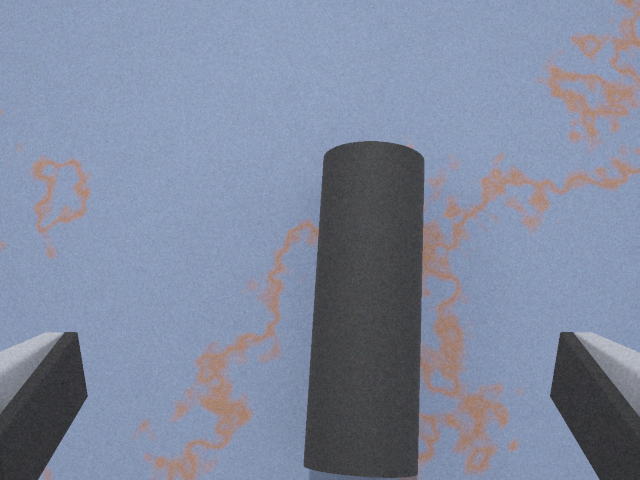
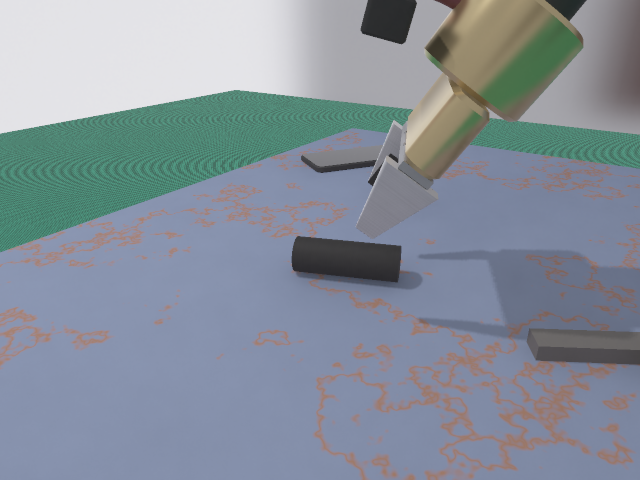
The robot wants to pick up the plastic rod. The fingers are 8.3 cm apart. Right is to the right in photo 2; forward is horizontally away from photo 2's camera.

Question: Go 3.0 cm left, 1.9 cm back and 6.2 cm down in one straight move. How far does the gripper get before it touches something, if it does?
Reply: About 4.9 cm
